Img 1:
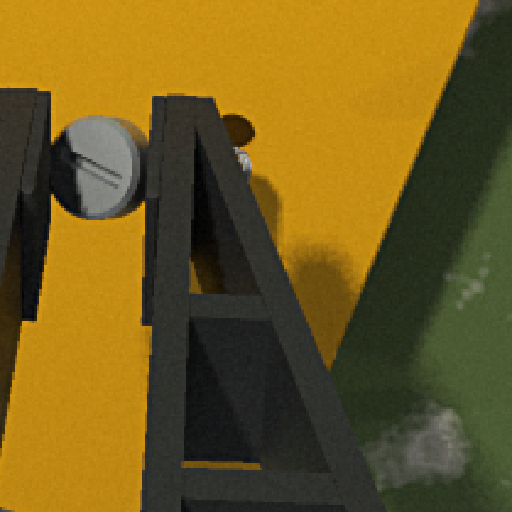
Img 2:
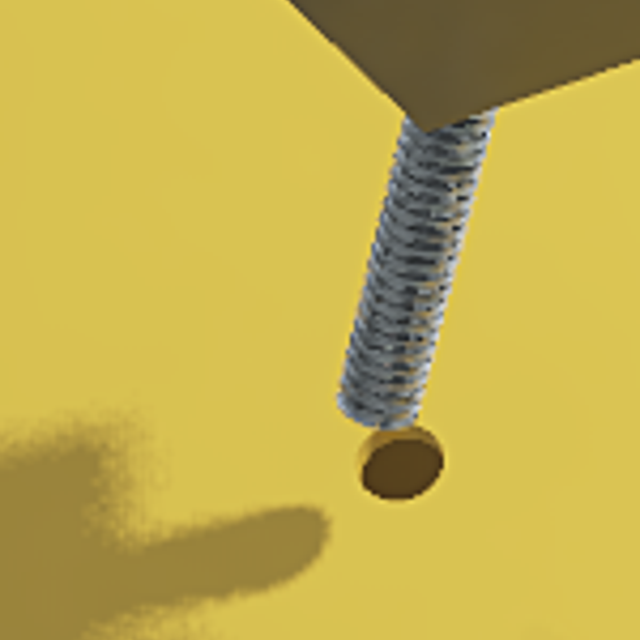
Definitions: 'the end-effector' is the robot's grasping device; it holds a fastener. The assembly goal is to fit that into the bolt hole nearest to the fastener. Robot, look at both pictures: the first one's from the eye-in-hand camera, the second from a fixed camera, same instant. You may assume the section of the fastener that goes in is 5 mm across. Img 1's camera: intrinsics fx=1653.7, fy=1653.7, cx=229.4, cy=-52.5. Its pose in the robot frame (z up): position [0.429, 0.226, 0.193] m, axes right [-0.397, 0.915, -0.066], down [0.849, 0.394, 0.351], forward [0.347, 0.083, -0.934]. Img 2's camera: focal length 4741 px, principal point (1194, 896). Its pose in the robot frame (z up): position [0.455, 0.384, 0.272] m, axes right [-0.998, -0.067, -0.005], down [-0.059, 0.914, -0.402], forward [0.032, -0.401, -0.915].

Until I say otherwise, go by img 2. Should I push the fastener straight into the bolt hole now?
Not yet. Tilt the fastener's rear end 26° left and 21° closer to the camera, pivoting on its tip. Shift the fastener 0.6 mm farther from the camera. Then slide it straight in.
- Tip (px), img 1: (233, 169)
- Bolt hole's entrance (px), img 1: (232, 134)
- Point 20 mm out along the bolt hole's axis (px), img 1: (219, 223)
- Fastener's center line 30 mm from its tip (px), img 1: (113, 167)
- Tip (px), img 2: (376, 408)
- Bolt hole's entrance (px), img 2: (399, 462)
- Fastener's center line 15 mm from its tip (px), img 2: (430, 192)
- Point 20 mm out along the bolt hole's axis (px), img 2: (342, 287)
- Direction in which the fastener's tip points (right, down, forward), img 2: [-0.31, 0.75, 0.59]
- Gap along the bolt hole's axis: 7.5 mm
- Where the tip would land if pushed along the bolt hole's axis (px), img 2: (396, 471)
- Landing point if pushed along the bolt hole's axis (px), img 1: (237, 137)
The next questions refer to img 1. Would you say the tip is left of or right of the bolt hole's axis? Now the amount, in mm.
Right, 0.6 mm
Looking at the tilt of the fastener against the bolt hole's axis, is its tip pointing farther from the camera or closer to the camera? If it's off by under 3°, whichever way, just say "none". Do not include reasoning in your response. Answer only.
Farther
